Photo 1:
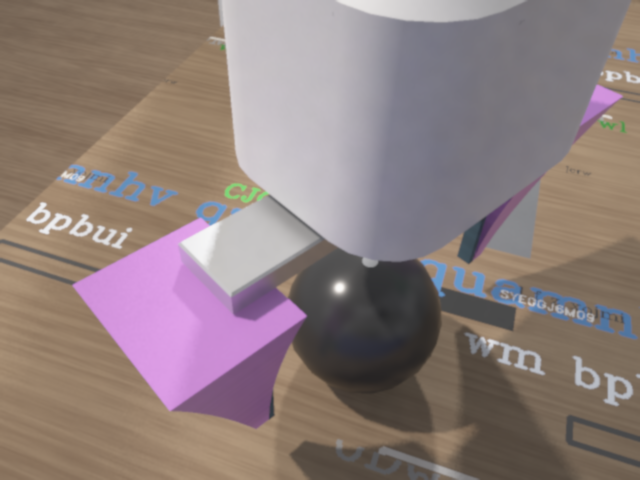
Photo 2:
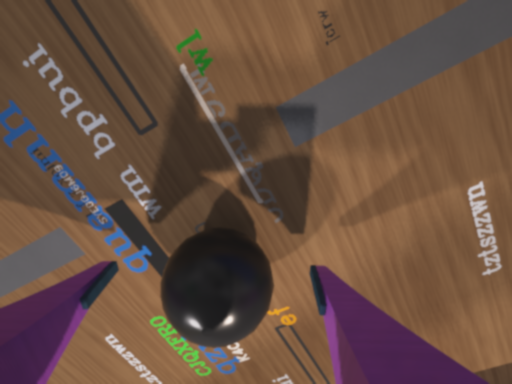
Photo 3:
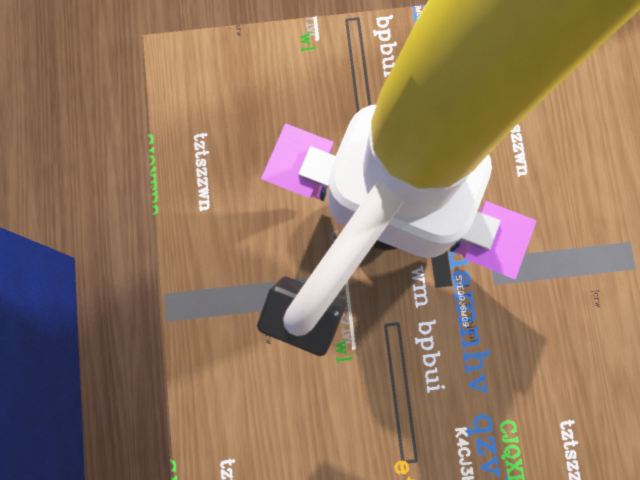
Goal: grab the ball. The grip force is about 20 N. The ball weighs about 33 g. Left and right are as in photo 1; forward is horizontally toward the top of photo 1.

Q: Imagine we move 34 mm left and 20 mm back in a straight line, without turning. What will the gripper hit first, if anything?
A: The ball
